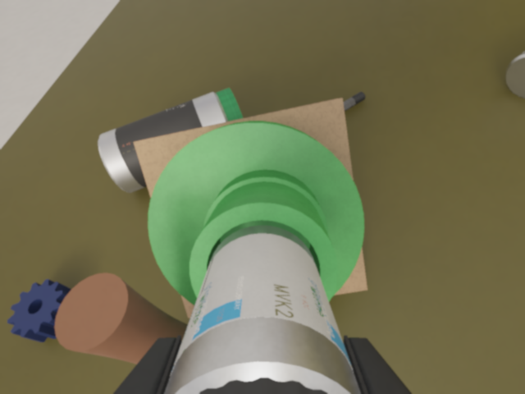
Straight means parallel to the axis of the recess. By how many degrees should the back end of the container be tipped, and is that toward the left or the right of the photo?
2°, toward the left.
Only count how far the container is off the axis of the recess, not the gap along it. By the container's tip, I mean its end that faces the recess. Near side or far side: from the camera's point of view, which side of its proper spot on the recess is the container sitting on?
Near side
